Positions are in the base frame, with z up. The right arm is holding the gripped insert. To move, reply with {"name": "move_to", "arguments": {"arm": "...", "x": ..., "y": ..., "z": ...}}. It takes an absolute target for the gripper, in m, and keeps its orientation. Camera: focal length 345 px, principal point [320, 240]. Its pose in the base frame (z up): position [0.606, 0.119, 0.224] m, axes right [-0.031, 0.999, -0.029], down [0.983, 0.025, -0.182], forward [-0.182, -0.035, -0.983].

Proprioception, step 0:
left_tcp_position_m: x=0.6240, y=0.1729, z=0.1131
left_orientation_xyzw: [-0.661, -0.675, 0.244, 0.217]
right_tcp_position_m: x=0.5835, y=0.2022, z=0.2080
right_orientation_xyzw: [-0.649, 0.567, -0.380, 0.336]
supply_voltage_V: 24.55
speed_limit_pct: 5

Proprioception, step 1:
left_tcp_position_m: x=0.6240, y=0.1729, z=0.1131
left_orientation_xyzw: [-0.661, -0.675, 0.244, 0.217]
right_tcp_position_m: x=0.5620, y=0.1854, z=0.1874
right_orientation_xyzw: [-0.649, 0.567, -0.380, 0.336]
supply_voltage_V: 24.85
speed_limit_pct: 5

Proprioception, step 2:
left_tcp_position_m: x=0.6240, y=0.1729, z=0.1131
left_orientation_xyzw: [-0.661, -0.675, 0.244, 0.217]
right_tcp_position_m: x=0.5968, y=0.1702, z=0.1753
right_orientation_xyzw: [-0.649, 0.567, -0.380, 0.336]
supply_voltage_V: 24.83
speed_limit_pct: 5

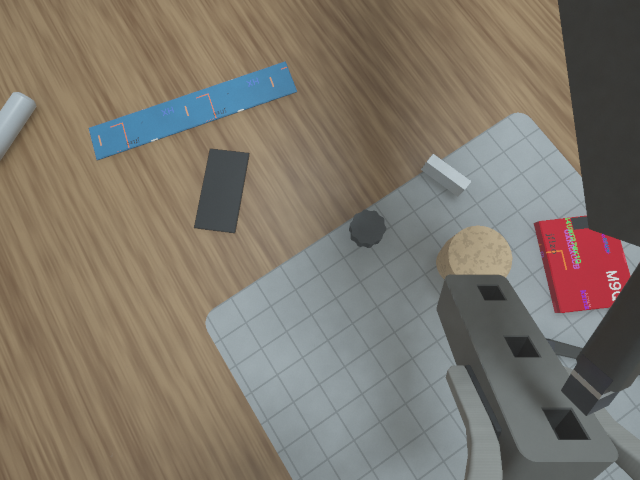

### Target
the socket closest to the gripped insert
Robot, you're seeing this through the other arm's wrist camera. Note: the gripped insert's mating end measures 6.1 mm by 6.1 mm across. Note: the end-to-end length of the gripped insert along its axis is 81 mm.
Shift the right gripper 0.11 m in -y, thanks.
{"name": "move_to", "arguments": {"arm": "right", "x": 0.5968, "y": 0.0602, "z": 0.1753}}

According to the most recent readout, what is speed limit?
5%
